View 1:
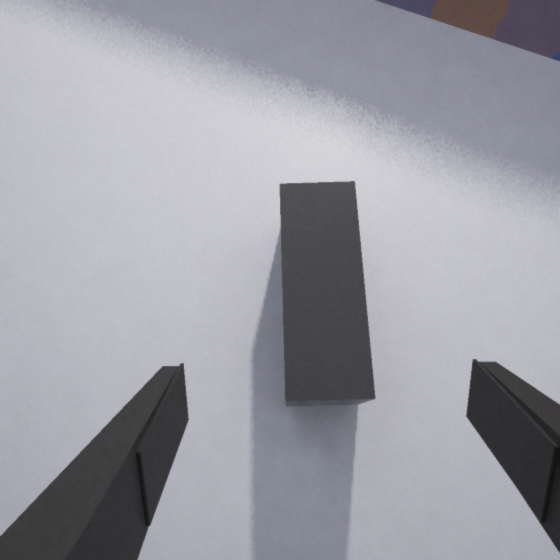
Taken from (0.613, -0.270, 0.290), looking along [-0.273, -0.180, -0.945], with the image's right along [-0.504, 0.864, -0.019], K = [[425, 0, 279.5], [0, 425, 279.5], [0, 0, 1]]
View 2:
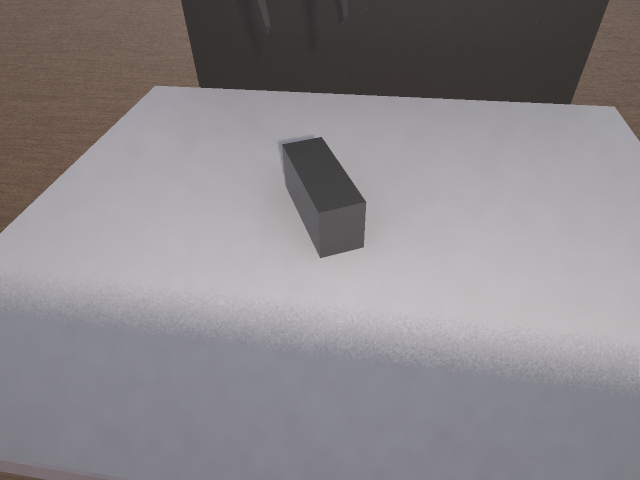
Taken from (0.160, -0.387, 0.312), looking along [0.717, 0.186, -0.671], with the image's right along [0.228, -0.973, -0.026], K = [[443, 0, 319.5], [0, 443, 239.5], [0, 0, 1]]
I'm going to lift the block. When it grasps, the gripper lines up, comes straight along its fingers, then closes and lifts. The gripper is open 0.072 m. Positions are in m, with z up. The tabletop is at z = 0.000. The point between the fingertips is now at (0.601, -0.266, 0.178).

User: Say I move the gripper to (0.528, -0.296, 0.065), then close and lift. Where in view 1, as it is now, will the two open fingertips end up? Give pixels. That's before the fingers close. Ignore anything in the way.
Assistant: (260, 265) and (387, 263)

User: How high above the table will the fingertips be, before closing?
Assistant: 0.065 m

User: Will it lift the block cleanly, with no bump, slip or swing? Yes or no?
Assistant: No
